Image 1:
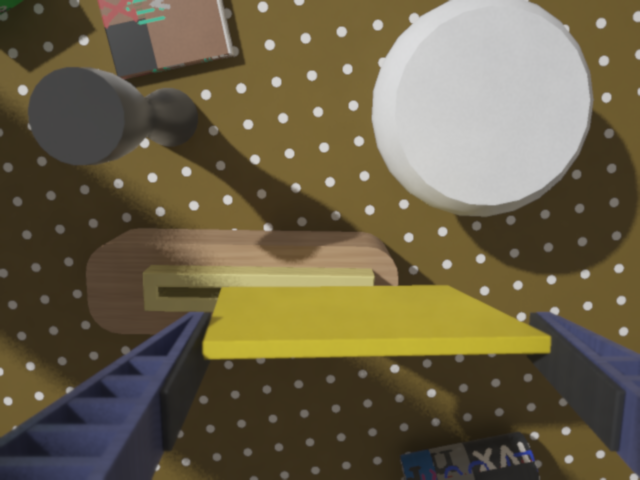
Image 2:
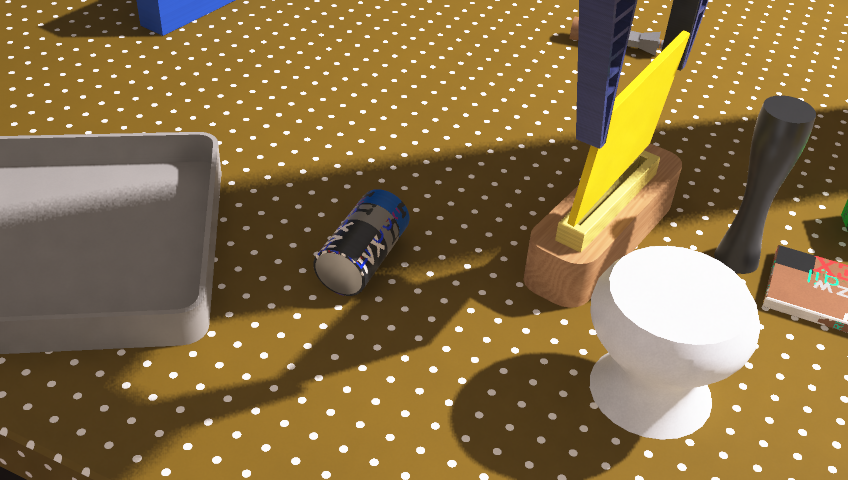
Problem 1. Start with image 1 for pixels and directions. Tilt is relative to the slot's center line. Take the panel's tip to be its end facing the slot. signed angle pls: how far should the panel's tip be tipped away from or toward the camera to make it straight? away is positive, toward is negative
-8°
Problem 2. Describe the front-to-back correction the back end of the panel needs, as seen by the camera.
Leaning away from the camera
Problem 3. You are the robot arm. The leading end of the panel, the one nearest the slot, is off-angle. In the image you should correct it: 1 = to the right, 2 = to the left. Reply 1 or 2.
1
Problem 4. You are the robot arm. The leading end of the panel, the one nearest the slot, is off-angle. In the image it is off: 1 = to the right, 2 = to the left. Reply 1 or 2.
2
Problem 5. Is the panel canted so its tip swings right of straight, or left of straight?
Left
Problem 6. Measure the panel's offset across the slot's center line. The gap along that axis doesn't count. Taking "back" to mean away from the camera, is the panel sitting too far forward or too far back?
too far forward
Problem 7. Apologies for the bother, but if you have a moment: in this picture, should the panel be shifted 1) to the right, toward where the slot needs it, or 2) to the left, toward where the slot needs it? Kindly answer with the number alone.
2
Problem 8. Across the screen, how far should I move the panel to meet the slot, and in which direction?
24 mm to the left
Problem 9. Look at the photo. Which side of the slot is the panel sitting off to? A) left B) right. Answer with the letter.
B
